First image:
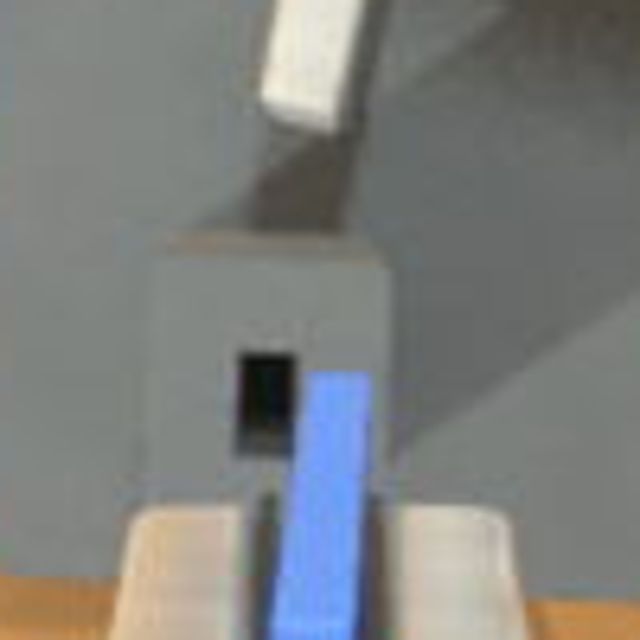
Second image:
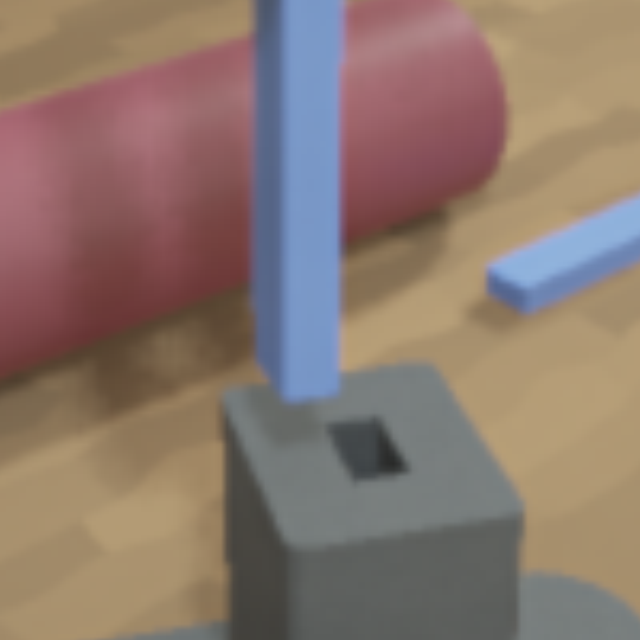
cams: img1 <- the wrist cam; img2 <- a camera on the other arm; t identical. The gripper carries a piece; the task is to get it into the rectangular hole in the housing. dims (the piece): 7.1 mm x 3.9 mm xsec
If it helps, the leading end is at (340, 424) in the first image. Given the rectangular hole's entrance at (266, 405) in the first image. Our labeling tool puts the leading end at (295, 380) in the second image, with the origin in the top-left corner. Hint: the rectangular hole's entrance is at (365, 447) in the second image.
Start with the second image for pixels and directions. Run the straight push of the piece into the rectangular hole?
Not yet. Swing the piece's back end 8 degrees towards the camera, pivoting on its leading end. Twist it 3 degrees clockwise, as seen from its back end. Shift the piece 5 mm right and 1 mm away from the camera. Then slide it straight in.

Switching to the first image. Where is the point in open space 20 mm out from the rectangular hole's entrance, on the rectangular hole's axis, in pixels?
(261, 450)

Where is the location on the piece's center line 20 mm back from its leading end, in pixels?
(330, 521)

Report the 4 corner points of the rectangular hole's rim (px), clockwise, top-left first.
(238, 350), (298, 353), (294, 460), (233, 457)

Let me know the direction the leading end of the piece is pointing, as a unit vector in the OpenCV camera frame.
[0.04, -0.01, 1.00]

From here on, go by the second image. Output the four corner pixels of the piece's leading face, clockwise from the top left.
(254, 364), (306, 358), (338, 397), (285, 404)

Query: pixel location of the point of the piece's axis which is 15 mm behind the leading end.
(295, 181)

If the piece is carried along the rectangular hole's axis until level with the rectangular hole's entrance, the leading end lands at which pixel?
(296, 457)

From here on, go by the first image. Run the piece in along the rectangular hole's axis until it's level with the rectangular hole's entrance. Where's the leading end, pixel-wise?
(339, 410)

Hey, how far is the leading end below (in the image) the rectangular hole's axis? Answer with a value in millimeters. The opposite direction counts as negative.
0
